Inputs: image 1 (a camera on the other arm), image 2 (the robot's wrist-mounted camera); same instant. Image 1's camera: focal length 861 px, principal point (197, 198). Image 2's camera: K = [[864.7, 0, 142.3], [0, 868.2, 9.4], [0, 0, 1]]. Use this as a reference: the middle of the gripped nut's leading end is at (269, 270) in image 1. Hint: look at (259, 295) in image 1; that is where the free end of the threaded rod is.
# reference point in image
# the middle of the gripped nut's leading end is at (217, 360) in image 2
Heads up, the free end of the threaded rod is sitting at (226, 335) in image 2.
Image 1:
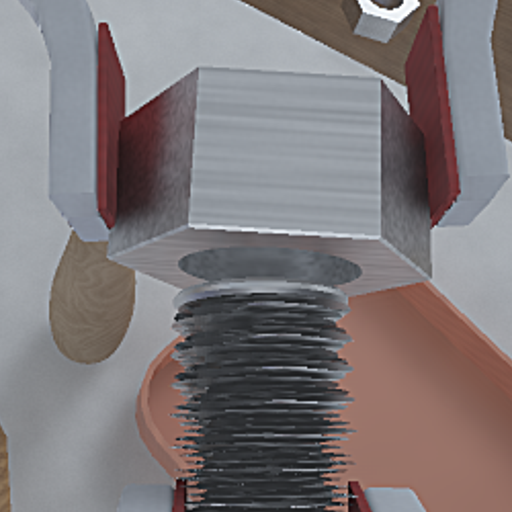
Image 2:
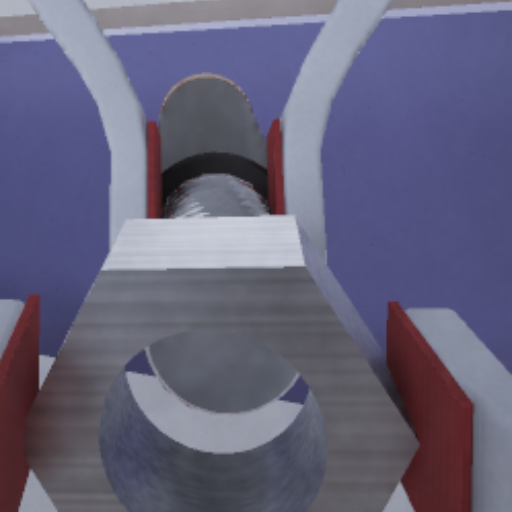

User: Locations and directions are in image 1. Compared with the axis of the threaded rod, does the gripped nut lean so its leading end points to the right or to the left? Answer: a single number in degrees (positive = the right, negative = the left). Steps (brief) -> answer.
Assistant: Leading end at (269, 270)
10 mm back along its center line: (272, 186)
If it were straight, that would be at (267, 186)
The difference has a component of 5.3 px to the right
At about 8.57 px/mm, that's 5.3 / 8.57 = 0.6 mm
Its tail end leans asin(0.6 / 10) = 3° that way, so its leading end points to the left
=> -3

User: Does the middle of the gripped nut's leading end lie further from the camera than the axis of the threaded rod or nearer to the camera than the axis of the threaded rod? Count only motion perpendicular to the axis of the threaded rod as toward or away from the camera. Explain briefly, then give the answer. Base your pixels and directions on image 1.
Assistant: Image 1: leading end at (269, 270), threaded rod at (259, 295)
Image 2: leading end at (217, 360), threaded rod at (226, 335)
Let g be the gap along the axis, d the offset away from image 1's camera, and s the offset to the right in image 1
s ≈ 1.1 mm
In image 1 it looks 2.9 mm out along the axis: 0.98 g - 0.2 d = 2.9
In image 2 it looks 2.5 mm out along the axis: 0.39 g + 0.91 d - 0.12 s = 2.5
Solving: g = 3.3 mm, d = 1.5 mm
=> further

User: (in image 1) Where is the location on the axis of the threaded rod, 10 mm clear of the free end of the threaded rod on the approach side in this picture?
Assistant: (258, 209)

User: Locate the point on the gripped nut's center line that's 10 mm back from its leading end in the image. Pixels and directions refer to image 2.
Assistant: (214, 405)

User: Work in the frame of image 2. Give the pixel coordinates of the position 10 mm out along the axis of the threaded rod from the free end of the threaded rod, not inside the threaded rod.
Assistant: (230, 376)

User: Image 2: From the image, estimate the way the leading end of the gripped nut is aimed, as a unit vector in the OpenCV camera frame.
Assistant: [0.12, -0.04, 0.99]

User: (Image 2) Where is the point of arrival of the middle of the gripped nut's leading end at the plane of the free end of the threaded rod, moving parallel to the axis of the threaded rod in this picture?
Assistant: (216, 348)

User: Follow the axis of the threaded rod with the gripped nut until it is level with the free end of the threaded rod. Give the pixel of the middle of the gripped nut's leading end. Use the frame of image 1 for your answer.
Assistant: (269, 298)

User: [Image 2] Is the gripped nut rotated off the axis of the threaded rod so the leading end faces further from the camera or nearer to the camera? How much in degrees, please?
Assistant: 1 degree further

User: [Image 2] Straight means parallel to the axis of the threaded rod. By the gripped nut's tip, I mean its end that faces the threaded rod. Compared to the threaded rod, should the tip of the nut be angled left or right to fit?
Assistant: Left.

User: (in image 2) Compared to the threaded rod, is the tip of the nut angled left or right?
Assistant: Right.
